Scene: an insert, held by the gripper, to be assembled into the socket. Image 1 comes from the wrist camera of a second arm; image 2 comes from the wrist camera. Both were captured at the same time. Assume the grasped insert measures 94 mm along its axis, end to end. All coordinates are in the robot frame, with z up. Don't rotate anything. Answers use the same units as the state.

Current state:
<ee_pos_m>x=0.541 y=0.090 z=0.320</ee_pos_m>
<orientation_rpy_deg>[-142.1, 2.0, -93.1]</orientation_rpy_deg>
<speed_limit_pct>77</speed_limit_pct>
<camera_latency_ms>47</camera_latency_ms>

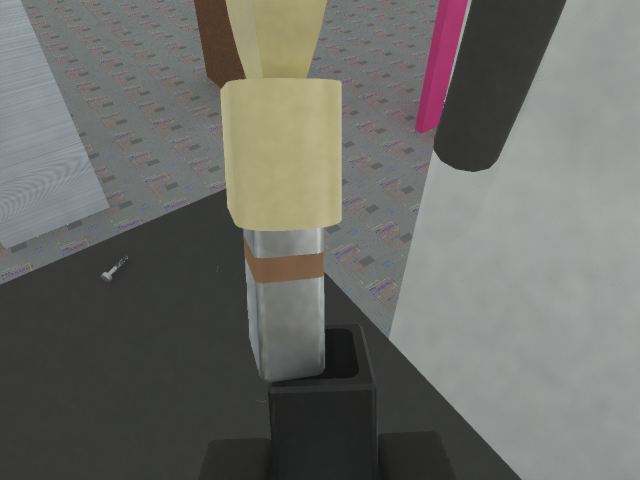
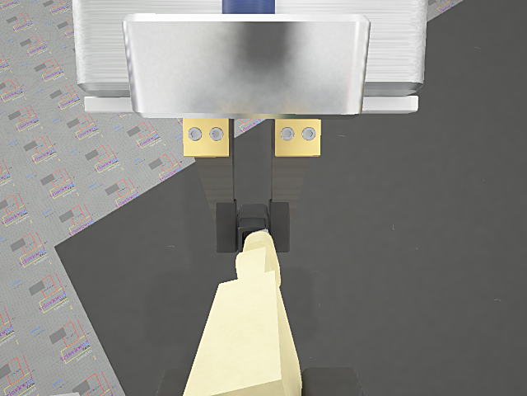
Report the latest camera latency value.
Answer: 47 ms

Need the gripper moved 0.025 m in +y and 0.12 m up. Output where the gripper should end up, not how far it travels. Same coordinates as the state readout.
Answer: x=0.541 y=0.115 z=0.440
